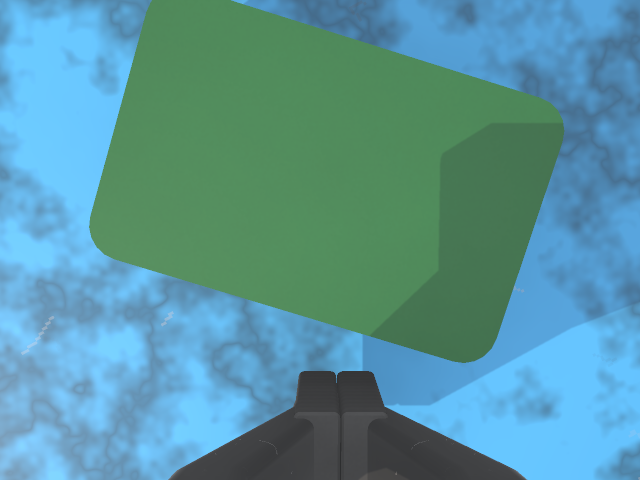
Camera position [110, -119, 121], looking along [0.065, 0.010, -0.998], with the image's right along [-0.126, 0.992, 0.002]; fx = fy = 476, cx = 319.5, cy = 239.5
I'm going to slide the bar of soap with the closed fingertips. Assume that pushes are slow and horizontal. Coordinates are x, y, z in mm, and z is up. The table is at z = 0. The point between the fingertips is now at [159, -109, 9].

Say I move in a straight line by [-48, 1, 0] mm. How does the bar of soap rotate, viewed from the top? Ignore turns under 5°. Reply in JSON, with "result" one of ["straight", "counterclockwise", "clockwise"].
{"result": "counterclockwise"}

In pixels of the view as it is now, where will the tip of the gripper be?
[366, 218]

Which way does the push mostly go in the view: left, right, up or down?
up
